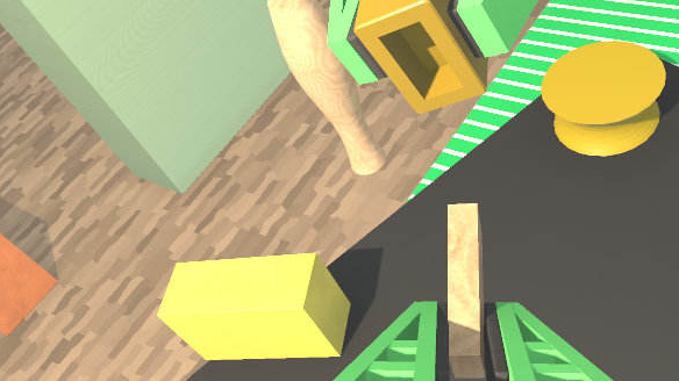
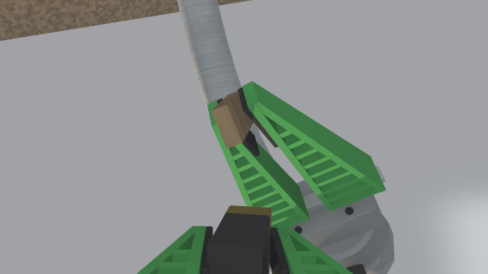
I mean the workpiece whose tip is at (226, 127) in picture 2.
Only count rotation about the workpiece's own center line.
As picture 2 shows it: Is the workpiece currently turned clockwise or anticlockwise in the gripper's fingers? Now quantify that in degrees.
7° clockwise
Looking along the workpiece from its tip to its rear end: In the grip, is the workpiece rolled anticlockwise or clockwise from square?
clockwise
